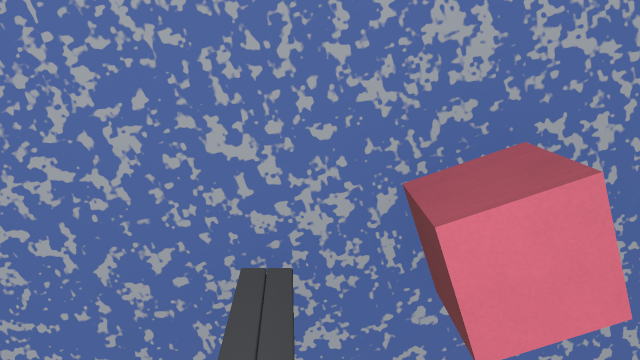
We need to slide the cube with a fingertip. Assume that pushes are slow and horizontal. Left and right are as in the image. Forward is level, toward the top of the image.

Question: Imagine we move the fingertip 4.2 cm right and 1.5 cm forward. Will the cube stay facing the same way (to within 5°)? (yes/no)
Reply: yes

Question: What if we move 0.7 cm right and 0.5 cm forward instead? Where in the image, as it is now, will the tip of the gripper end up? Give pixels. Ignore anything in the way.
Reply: (298, 278)

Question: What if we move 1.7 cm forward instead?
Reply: (266, 234)
